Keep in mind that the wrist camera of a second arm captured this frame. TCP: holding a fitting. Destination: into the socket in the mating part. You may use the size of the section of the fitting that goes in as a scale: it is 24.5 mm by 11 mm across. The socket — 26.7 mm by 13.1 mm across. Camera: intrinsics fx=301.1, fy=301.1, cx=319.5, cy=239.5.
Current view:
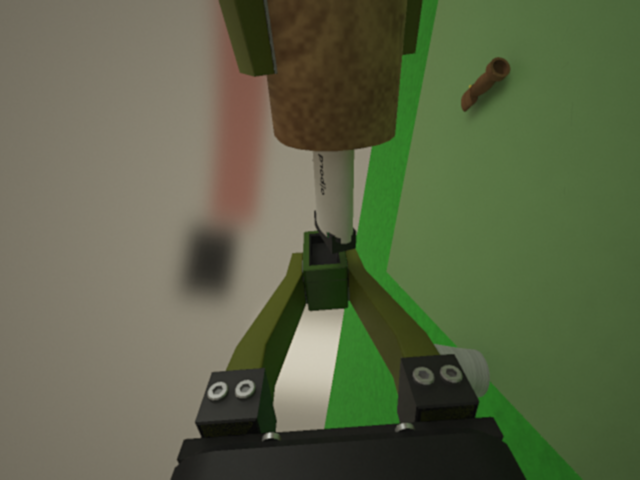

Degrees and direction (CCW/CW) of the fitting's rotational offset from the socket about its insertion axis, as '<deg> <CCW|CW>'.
16 CCW

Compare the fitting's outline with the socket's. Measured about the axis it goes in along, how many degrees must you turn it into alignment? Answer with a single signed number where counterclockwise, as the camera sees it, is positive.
-16 degrees

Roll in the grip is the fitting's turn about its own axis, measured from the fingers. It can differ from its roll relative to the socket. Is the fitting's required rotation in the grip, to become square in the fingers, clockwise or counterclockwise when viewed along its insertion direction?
Counterclockwise

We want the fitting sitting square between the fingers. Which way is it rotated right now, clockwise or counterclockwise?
Right now it's rotated clockwise, by 7°.

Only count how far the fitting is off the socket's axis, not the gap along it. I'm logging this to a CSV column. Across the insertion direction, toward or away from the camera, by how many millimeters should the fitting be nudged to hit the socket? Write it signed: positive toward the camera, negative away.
-12.5

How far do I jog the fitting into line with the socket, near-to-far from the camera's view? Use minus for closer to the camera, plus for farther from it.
+12.5 mm

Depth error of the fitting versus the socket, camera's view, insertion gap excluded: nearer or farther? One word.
nearer

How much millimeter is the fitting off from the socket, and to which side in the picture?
5.5 mm to the right

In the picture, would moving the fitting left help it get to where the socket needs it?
Yes
